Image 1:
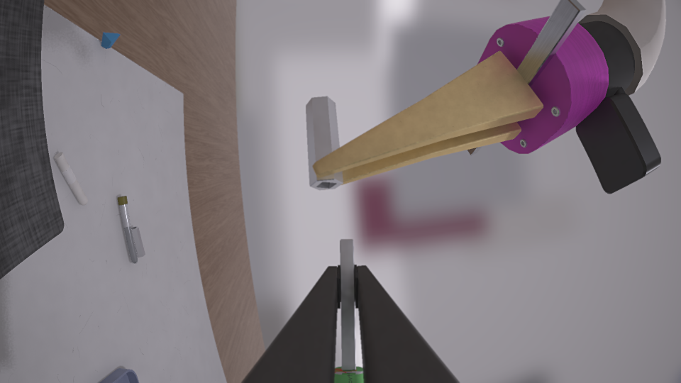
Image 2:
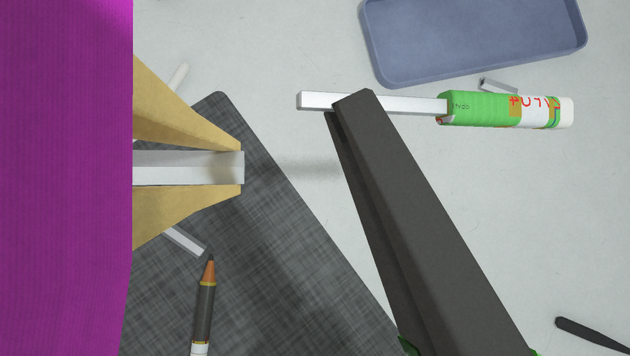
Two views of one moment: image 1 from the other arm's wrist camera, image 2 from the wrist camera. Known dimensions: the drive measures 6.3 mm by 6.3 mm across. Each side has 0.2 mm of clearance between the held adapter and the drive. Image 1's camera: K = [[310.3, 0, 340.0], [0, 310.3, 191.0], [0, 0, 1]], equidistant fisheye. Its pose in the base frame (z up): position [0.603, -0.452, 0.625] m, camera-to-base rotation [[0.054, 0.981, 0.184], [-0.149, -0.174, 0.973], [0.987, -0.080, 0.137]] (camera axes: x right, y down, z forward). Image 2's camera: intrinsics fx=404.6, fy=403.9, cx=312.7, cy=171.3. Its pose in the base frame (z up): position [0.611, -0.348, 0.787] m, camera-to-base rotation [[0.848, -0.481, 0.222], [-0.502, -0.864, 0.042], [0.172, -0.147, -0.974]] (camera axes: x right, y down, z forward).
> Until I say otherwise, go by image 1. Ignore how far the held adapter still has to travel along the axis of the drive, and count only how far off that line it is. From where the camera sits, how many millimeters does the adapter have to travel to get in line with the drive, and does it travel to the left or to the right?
9 mm, to the right
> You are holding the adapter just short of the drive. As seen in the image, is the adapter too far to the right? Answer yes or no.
No
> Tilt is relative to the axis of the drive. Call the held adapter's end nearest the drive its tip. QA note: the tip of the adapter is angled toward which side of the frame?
Right
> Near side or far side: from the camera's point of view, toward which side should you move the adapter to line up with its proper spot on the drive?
Far side
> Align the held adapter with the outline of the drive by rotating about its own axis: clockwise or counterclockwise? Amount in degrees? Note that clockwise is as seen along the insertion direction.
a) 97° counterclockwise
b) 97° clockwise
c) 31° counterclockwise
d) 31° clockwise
d
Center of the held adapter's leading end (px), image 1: (326, 185)
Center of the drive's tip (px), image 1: (346, 239)
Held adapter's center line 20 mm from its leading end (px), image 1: (323, 141)
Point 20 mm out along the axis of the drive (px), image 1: (345, 198)
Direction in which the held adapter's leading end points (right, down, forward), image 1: [0.09, 0.95, -0.31]
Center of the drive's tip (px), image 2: (297, 100)
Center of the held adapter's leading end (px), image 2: (244, 167)
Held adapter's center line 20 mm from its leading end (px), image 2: (187, 167)
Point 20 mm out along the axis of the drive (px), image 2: (242, 97)
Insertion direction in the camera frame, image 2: [0.96, 0.00, 0.28]
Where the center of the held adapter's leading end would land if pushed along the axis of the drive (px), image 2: (293, 168)
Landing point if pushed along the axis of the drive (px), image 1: (326, 230)
